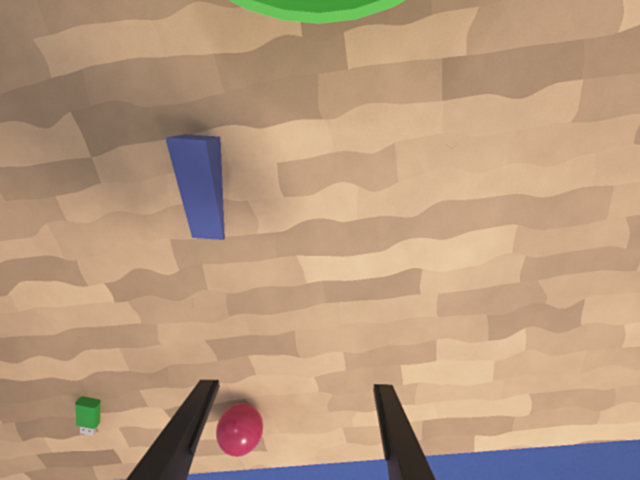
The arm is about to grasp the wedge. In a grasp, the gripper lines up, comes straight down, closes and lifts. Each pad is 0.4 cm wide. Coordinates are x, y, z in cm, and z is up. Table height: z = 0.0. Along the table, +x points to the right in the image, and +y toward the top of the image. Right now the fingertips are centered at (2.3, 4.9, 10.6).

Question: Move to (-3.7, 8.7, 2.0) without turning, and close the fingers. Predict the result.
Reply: The fingers miss it, and close on air.

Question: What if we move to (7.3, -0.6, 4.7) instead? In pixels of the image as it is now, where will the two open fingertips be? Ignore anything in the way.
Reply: (331, 378) and (431, 380)

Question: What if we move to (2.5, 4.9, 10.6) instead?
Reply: (222, 382) and (376, 386)
